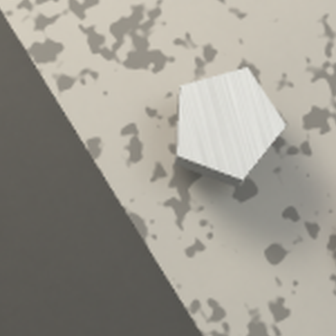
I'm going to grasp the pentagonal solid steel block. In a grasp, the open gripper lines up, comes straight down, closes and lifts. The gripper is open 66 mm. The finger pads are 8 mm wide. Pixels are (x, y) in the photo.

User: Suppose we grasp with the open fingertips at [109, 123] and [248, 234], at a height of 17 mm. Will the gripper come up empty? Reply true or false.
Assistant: true
